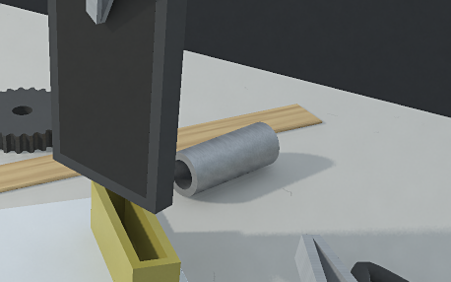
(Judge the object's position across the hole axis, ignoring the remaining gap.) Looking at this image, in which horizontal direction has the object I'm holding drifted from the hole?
To the left.
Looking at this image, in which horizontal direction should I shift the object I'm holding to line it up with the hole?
To the right.
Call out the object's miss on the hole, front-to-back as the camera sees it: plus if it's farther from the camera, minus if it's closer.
+5 mm
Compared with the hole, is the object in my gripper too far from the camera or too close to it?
It's too far from the camera.
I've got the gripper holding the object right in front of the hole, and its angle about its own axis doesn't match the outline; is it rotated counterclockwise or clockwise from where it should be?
It's rotated 30° counterclockwise from where it should be.
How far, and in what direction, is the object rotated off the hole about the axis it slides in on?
30 degrees counterclockwise
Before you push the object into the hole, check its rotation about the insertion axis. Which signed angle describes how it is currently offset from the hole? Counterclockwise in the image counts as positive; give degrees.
+30°
